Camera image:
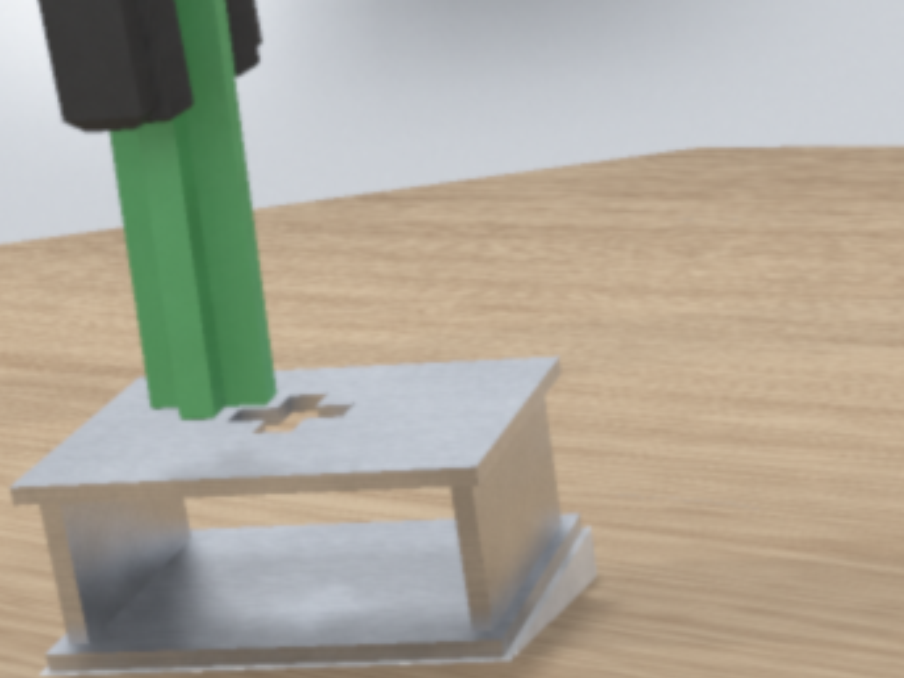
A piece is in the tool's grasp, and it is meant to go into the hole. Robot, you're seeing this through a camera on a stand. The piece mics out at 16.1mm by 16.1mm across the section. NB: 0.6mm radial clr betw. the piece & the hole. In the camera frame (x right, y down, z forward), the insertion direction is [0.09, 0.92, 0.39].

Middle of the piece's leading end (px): (214, 403)
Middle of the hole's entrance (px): (290, 413)
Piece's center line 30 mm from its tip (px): (183, 181)
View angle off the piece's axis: 75°
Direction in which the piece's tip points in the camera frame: [0.06, 0.93, 0.37]
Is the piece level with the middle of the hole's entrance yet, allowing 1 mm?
No
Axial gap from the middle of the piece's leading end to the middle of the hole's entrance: 7.9 mm
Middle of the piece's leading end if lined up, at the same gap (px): (281, 359)
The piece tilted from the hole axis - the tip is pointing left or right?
Left
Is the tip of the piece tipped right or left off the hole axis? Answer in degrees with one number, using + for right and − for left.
-2
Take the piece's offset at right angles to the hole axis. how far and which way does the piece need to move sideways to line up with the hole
9.9 mm right
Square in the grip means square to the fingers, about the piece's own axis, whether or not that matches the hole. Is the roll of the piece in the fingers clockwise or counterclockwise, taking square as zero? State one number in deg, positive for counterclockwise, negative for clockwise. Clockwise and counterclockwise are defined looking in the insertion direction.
+4
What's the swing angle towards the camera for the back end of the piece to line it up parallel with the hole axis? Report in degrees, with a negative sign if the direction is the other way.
+1
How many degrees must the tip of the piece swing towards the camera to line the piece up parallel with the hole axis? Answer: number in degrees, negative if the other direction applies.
-1
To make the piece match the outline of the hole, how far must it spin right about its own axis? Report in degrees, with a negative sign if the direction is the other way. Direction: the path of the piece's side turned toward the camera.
-4
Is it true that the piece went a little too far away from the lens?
No
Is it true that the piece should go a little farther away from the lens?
Yes
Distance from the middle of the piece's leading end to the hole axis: 19.6 mm
